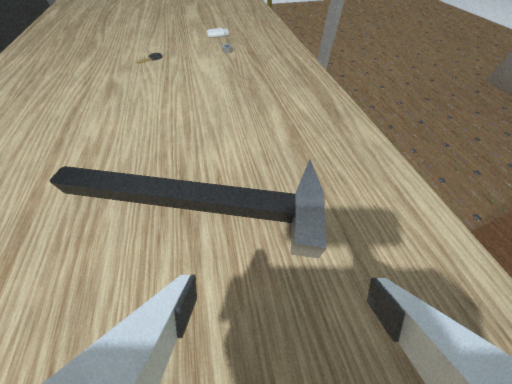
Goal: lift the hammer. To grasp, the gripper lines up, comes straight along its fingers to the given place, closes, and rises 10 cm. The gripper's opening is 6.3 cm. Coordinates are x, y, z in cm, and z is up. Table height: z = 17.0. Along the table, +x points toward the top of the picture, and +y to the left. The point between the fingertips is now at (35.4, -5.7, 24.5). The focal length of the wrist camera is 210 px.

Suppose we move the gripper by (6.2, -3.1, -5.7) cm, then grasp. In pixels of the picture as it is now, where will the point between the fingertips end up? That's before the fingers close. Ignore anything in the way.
(309, 215)

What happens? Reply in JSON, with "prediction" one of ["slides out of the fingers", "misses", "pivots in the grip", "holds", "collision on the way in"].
{"prediction": "holds"}
